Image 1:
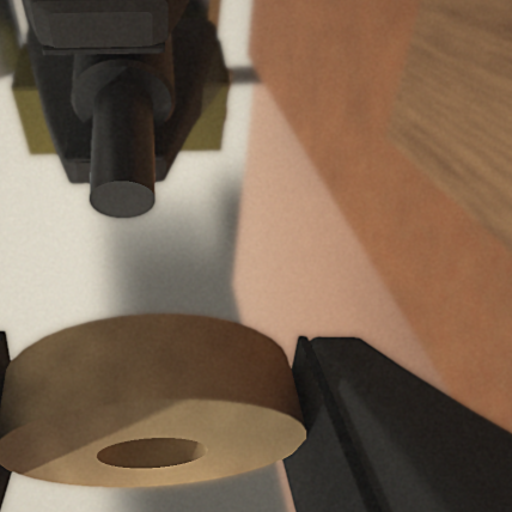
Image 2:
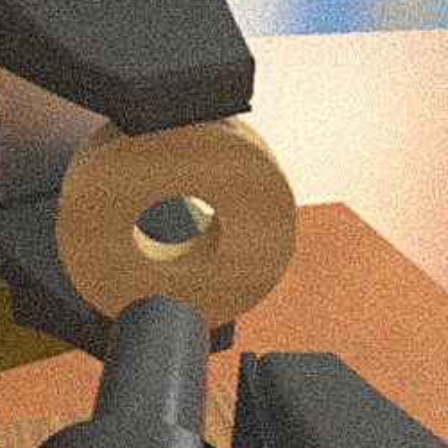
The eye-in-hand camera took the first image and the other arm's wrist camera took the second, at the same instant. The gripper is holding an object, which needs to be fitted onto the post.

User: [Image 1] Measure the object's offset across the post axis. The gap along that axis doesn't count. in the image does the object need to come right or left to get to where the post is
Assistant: left

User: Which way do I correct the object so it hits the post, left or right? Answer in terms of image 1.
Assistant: left

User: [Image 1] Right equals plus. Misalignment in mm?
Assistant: 2.8 mm

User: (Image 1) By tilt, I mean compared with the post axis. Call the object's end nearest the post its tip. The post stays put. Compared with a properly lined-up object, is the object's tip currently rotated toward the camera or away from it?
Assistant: The tip is rotated 9° away from the camera.
